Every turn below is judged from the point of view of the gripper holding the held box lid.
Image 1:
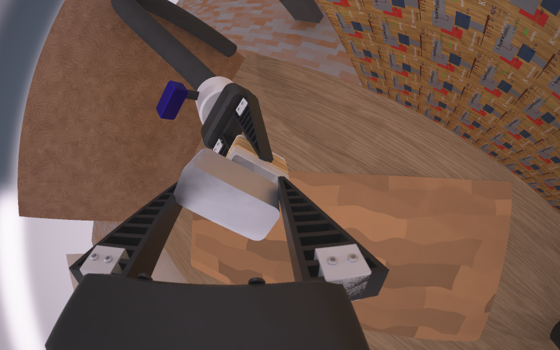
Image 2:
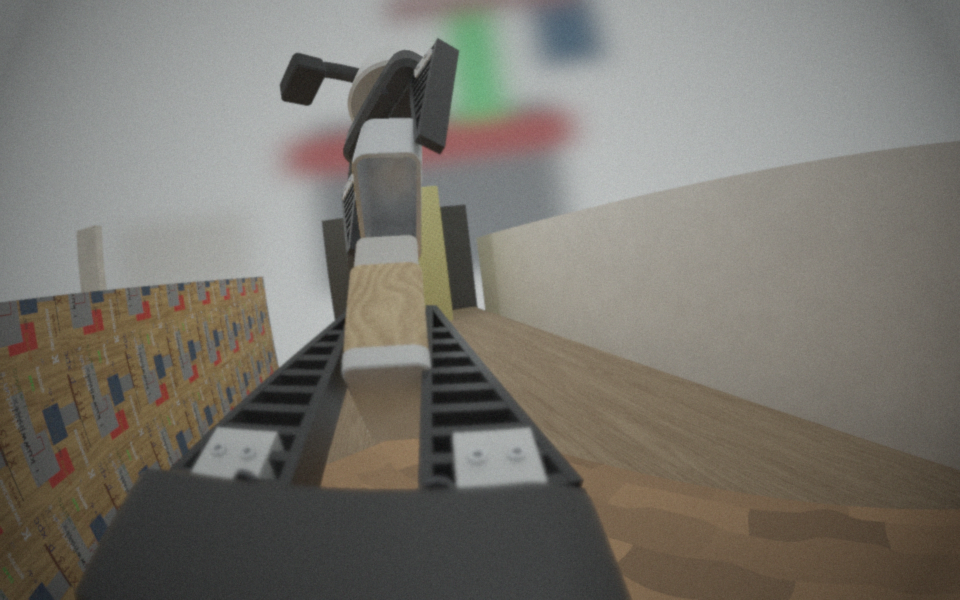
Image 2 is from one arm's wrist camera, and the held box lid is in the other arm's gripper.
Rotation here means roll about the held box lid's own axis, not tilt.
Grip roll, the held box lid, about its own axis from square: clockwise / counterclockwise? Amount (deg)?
clockwise, 30°

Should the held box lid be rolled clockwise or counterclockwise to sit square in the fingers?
counterclockwise
